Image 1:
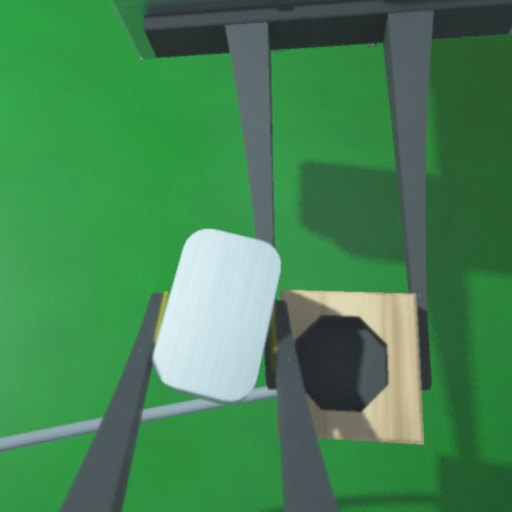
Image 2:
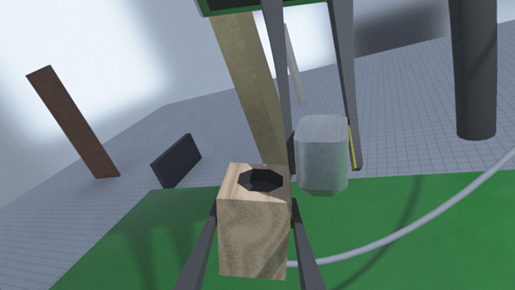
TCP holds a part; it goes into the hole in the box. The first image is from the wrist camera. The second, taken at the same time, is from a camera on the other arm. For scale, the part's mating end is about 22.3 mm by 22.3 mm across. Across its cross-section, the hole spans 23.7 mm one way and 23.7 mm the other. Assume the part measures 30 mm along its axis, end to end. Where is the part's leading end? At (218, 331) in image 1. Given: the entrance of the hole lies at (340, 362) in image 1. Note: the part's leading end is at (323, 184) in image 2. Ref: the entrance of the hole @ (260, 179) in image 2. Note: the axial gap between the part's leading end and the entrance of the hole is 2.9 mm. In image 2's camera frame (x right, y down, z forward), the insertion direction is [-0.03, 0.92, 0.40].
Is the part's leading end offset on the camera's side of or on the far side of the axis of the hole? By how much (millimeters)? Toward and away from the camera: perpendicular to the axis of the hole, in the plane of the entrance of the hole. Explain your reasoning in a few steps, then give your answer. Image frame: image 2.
Leading end at (323, 184), hole at (260, 179)
Gap along the axis ≈ 2.9 mm
Pushed straight in, it lands at (322, 189)
Its miss has a component of 3.6 px towards the camera
Scale that way ≈ 1.01 px/mm
Offset = 3.6 / 1.01 = 3.6 mm
Final answer: camera's side, 3.6 mm

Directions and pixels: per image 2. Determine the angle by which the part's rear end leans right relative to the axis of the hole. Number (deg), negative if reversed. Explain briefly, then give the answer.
Leading end at (323, 184)
30 mm back along its center line: (322, 127)
If it were straight, that would be at (331, 127)
The difference has a component of 9.1 px left
At about 2.26 px/mm, that's 9.1 / 2.26 = 4.0 mm
Its rear end leans asin(4.0 / 30) = 8° that way, so its leading end points right
Final answer: -8

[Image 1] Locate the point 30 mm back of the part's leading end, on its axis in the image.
(218, 310)

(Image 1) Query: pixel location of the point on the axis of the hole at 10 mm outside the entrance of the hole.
(342, 357)

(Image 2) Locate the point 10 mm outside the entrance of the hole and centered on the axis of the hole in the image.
(261, 162)

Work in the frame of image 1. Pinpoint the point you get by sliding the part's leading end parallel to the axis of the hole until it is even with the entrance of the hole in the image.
(220, 333)

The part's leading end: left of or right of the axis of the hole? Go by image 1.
left

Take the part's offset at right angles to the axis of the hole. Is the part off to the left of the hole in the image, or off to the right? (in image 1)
It's off to the left.

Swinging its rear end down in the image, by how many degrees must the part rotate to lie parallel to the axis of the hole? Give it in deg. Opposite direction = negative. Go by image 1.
0
